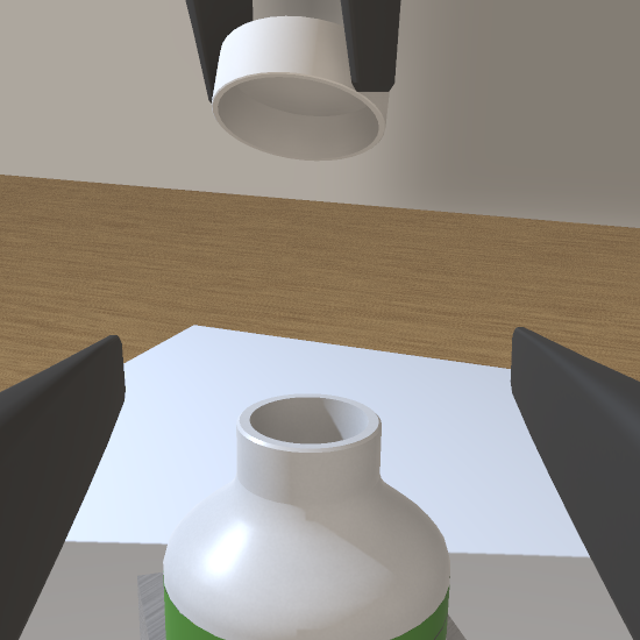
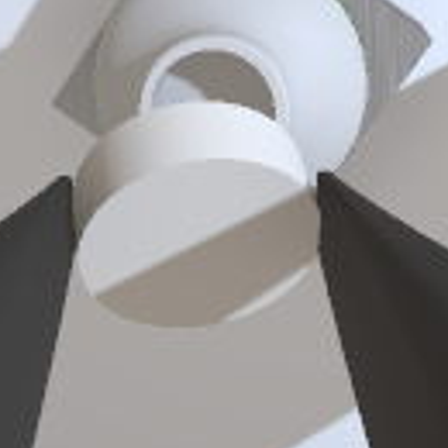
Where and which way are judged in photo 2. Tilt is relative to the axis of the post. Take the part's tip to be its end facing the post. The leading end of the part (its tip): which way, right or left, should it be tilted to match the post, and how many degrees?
Right, 15°
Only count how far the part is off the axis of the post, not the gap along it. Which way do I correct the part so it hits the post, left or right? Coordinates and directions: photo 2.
left
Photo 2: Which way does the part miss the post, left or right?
right
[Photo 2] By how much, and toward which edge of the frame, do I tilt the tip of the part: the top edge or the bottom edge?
29° toward the bottom edge
